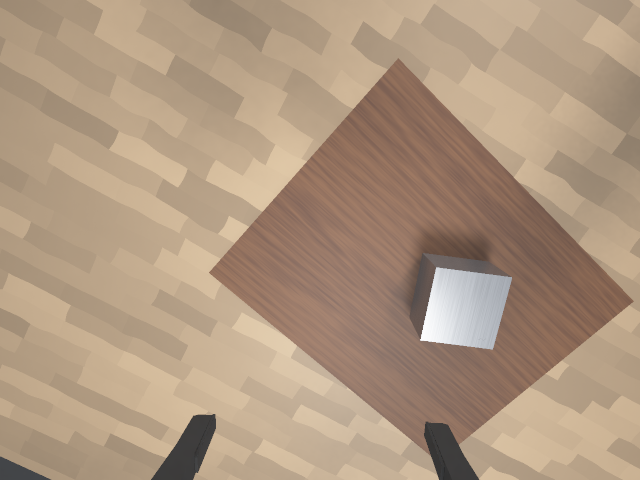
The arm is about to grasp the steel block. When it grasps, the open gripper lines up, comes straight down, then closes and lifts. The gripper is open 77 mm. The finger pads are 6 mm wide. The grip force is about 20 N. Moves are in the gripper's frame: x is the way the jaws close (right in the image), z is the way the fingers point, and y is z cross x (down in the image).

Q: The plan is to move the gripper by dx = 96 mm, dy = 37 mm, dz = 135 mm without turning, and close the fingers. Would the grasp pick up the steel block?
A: No.

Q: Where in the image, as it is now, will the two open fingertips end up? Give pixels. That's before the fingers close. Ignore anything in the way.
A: [398, 339] and [501, 342]
